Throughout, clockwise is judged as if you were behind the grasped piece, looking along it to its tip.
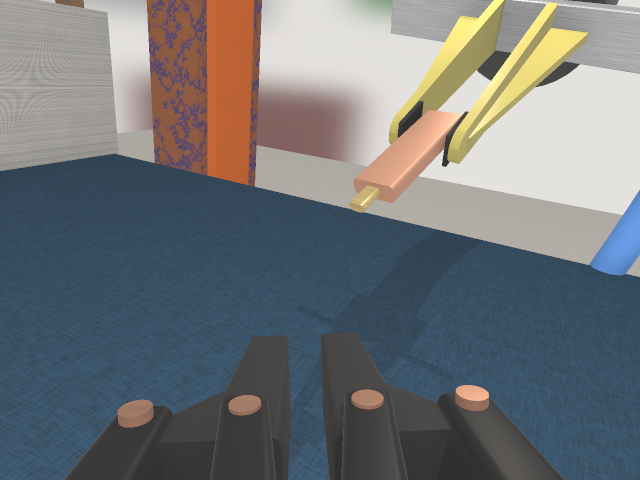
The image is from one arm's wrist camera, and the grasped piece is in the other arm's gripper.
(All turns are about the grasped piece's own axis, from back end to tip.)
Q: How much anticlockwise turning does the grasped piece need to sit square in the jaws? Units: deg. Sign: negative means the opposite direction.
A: 9
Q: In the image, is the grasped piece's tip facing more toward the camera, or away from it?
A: toward
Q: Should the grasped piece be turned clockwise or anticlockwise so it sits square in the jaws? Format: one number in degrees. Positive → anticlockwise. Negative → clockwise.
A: 9
